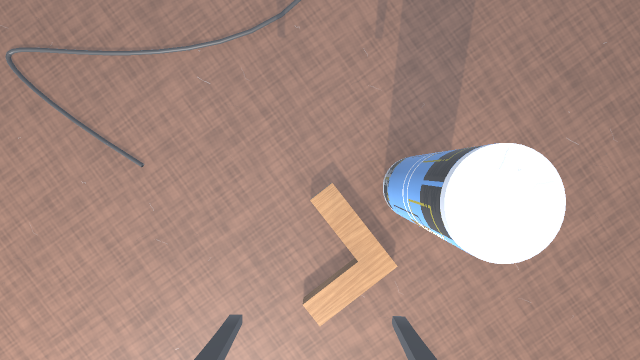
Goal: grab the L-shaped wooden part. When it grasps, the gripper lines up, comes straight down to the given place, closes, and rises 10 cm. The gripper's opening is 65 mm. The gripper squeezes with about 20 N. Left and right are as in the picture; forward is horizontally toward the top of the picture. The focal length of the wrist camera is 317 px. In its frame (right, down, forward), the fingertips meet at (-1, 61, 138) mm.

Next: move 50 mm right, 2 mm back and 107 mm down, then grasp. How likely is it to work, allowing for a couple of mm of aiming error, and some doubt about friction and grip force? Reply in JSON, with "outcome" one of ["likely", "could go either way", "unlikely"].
{"outcome": "unlikely"}

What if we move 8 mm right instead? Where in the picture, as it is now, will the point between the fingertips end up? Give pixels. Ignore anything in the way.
(336, 319)

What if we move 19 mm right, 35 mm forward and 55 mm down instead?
(349, 219)
